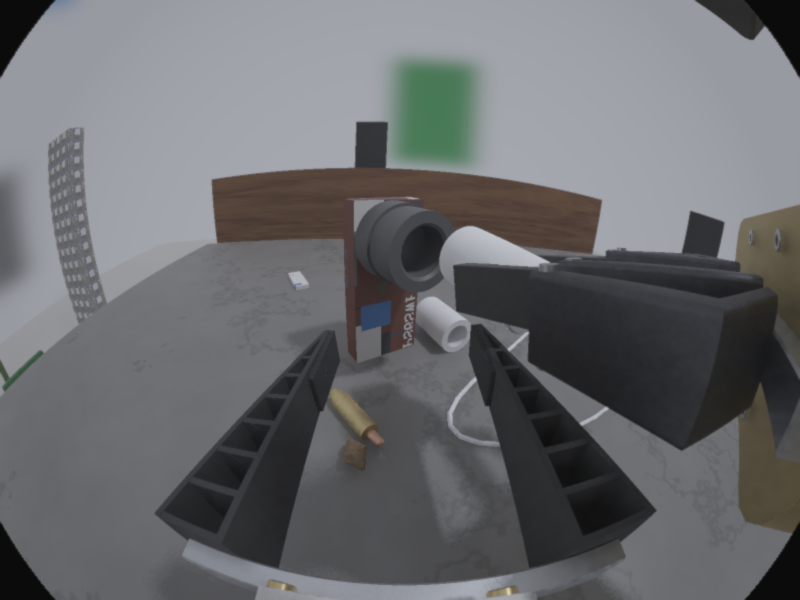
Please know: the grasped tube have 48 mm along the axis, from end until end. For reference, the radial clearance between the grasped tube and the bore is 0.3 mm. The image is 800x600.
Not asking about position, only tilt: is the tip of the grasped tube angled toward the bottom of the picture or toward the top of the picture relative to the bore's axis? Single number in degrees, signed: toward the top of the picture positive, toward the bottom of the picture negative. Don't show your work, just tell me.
7
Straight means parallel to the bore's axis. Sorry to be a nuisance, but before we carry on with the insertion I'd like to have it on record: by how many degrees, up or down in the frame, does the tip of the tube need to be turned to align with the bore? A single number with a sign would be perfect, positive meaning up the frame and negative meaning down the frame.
-7°
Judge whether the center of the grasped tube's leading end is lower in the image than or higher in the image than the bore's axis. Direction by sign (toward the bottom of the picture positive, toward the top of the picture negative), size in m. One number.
-0.0061
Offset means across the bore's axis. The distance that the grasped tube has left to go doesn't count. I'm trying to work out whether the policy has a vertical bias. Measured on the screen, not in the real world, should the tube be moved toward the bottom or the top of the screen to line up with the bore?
Bottom
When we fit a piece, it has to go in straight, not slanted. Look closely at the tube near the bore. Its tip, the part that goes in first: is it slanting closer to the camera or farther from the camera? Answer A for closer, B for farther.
B
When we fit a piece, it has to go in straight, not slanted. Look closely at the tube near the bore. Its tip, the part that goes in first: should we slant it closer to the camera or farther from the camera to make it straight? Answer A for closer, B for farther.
A
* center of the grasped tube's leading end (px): (465, 255)
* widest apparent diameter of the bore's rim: 54 px
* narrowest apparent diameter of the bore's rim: 41 px
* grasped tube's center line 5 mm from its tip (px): (471, 259)
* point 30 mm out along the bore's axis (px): (463, 268)
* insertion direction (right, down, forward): [-0.55, -0.37, 0.75]
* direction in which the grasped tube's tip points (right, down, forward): [-0.39, -0.46, 0.80]
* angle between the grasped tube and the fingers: 21°
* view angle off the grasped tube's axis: 41°
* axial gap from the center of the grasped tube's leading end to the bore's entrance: 0.0285 m
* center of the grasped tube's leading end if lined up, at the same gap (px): (460, 267)
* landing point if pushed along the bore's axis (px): (429, 242)
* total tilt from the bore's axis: 11°
